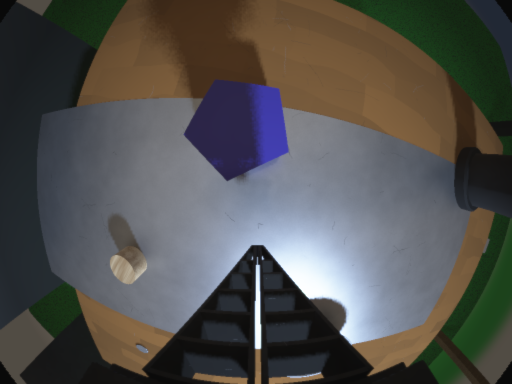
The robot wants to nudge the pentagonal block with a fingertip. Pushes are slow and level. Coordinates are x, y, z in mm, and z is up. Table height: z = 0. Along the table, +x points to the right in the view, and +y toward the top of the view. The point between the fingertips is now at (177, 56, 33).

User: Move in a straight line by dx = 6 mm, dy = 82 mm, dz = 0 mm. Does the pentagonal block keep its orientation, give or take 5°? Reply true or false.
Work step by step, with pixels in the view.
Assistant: The push goes from (257, 249) to (266, 125).
In the view, it goes mostly up.
The center of mass is at (240, 130).
The push's line passes right of the center of mass.
Pushing up, right of the center of mass, turns it counterclockwise.
Answer: false
